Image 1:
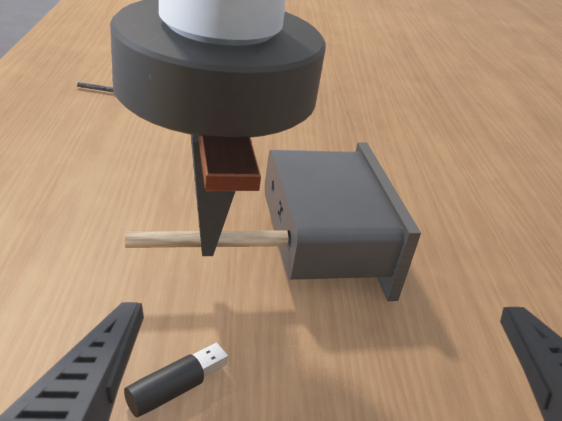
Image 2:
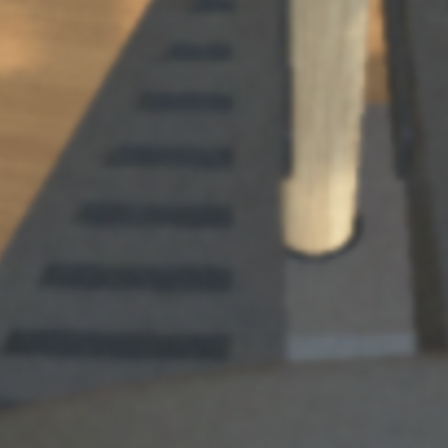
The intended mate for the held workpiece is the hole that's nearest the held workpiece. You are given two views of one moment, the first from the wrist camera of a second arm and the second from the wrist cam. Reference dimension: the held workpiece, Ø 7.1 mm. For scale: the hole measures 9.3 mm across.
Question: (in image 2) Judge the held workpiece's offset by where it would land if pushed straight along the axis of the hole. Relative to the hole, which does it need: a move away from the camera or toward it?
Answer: away

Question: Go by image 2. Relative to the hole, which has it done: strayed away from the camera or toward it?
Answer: toward
